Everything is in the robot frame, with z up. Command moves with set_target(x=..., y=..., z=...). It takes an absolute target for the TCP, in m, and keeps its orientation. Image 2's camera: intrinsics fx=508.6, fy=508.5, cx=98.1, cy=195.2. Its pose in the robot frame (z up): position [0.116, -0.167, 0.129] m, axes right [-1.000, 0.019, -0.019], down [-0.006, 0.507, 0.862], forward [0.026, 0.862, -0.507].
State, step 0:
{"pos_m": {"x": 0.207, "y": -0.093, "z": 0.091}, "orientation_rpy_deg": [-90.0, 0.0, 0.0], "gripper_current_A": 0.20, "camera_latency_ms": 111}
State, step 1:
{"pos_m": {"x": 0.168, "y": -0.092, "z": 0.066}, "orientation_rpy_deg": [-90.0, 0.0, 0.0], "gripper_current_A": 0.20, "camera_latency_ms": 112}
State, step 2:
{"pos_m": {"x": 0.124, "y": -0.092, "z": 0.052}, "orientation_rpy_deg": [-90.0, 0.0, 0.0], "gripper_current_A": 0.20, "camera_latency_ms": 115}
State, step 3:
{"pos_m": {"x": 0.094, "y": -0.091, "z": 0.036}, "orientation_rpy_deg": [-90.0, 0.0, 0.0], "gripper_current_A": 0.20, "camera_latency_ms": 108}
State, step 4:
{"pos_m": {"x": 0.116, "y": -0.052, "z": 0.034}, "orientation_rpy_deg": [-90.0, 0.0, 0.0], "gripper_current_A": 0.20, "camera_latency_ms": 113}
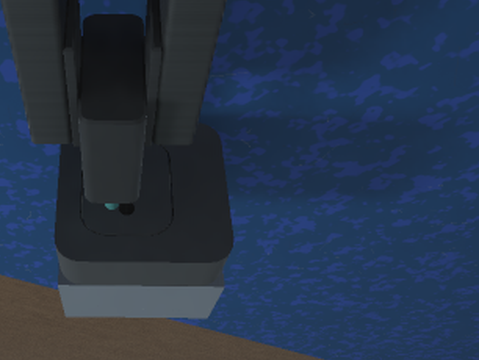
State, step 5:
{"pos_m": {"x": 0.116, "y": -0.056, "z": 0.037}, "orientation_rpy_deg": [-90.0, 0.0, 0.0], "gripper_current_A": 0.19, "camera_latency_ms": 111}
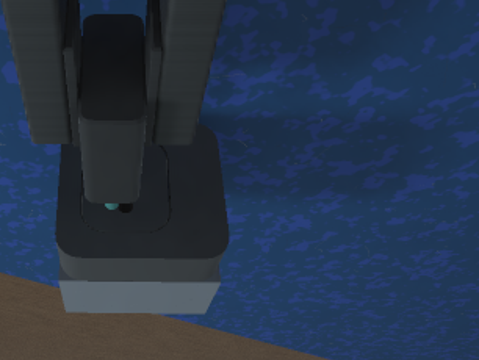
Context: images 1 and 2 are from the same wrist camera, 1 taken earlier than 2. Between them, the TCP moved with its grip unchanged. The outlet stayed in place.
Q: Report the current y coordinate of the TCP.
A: -0.056 m
